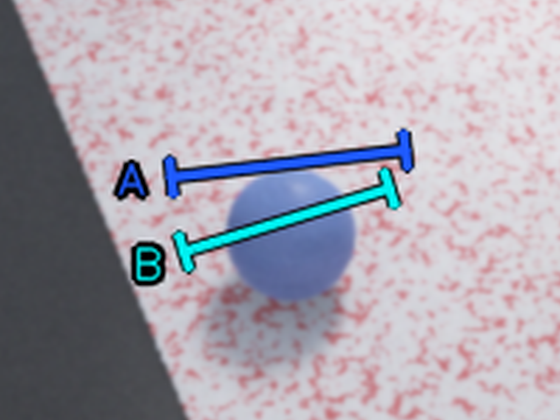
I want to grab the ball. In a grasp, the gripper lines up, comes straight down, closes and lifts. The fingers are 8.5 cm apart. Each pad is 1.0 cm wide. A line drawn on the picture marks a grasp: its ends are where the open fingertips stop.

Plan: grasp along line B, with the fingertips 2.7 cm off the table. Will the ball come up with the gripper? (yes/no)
yes
